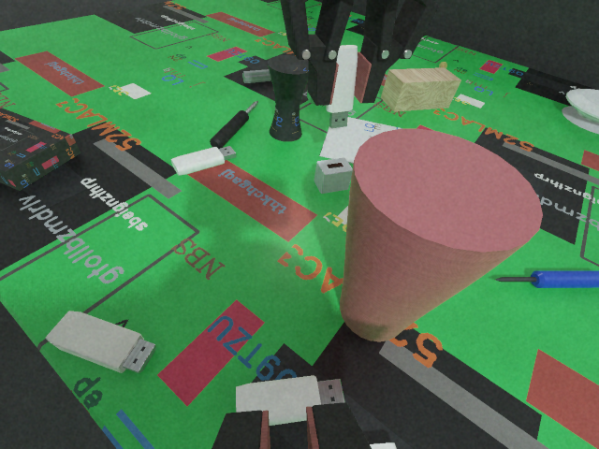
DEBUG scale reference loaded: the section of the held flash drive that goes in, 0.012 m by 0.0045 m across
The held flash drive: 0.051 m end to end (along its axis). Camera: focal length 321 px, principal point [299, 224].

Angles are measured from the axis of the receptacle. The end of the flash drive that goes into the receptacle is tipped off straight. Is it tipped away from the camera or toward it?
toward
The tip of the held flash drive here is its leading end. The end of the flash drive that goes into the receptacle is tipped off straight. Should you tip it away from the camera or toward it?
away
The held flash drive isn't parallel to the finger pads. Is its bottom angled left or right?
Right
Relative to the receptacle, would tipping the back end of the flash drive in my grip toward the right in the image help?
Yes
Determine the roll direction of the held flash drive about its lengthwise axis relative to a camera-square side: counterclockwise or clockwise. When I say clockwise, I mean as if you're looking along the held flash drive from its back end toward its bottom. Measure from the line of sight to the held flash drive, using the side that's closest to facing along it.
Counterclockwise
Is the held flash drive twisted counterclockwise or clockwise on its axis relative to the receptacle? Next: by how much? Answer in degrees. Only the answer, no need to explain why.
Clockwise, 3°
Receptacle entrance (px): [335, 165]
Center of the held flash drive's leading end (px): [338, 126]
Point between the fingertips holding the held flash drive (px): [341, 97]
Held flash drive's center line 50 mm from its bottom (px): [343, 48]
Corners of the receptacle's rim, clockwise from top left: [326, 164], [341, 162], [343, 166], [328, 168]
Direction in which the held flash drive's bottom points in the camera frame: [0.01, 0.75, 0.67]
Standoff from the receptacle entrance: 34 mm
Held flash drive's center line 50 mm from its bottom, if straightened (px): [353, 51]
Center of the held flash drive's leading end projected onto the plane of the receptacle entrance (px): [330, 164]
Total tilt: 9°
